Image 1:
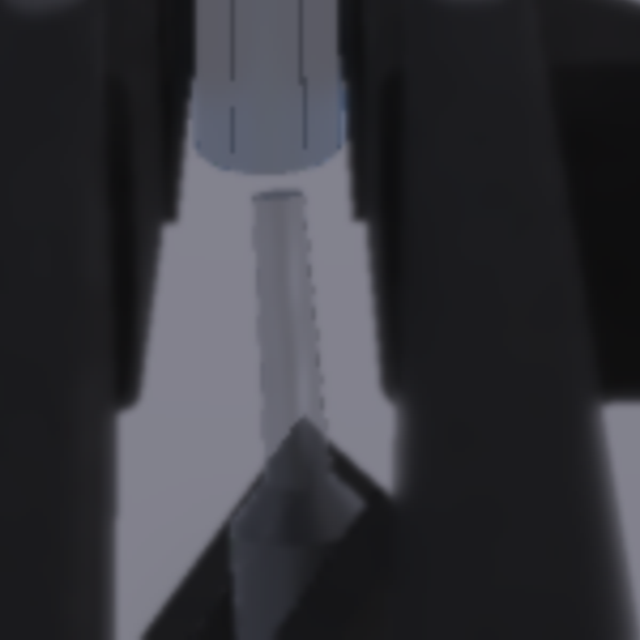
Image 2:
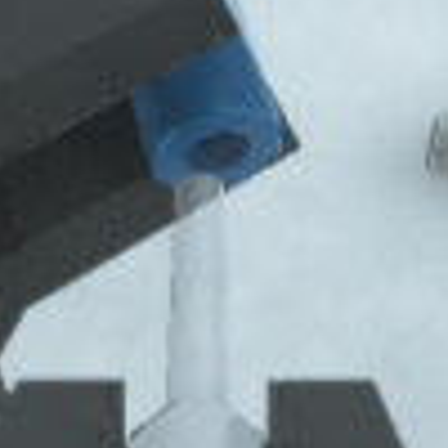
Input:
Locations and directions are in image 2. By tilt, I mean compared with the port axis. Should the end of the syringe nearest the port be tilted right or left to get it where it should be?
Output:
left
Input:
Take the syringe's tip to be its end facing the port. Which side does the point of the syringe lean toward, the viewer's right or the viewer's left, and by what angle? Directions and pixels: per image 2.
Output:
The viewer's right, 15°
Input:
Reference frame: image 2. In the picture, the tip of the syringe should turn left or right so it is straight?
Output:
left
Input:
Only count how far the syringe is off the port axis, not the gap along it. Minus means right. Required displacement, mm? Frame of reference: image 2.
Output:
-2 mm
